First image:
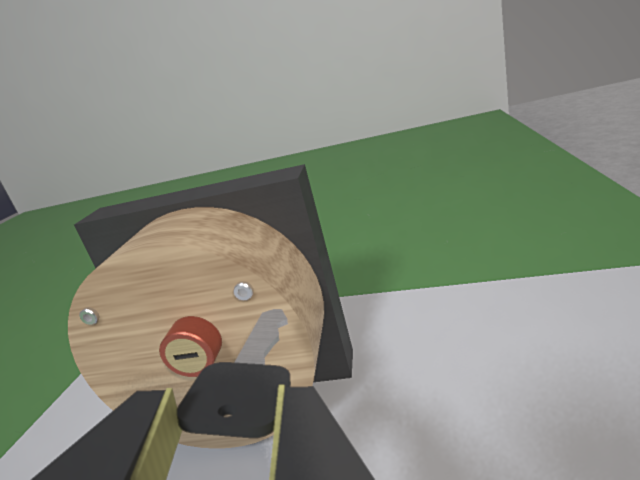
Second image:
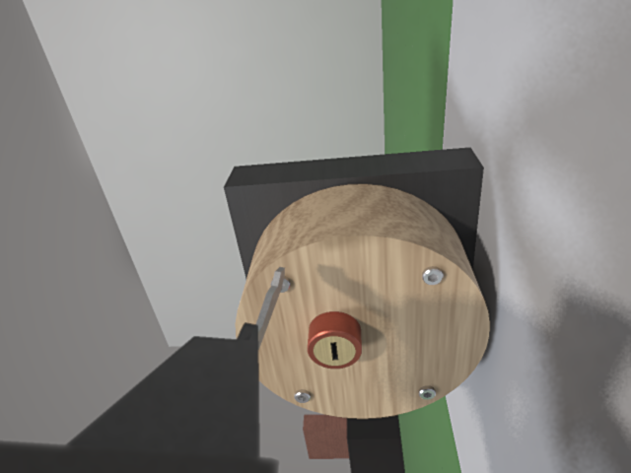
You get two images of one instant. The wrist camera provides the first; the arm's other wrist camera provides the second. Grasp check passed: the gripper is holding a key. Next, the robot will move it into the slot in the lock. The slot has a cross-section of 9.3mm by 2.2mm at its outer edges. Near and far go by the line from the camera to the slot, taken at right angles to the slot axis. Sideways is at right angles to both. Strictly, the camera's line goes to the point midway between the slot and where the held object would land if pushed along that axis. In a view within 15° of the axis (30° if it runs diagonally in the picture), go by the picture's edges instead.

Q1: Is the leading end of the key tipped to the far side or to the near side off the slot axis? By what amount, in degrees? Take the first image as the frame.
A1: far side, 6 degrees

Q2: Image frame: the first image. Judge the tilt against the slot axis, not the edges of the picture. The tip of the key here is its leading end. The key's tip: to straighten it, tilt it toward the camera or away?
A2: Toward, by 6°.

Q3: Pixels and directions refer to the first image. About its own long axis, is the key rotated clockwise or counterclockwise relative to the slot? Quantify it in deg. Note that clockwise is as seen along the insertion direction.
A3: clockwise, 12 degrees

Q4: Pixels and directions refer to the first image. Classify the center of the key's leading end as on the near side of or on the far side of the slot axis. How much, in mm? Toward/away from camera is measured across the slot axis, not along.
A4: near side, 33.8 mm

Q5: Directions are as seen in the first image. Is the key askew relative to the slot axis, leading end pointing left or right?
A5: right
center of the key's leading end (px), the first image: (278, 311)
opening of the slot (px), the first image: (185, 356)
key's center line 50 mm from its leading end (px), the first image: (226, 417)
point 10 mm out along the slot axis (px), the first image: (174, 375)
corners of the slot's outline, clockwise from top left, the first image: (172, 355), (197, 351), (199, 356), (175, 360)
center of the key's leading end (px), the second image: (282, 270)
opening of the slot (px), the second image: (334, 351)
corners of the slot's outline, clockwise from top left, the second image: (330, 342), (336, 341), (338, 360), (332, 360)
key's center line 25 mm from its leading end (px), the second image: (259, 328)
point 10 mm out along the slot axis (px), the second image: (333, 373)
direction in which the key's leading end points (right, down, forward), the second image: [0.17, -0.56, 0.81]
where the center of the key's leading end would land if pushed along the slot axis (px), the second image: (282, 268)
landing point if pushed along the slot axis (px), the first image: (278, 309)
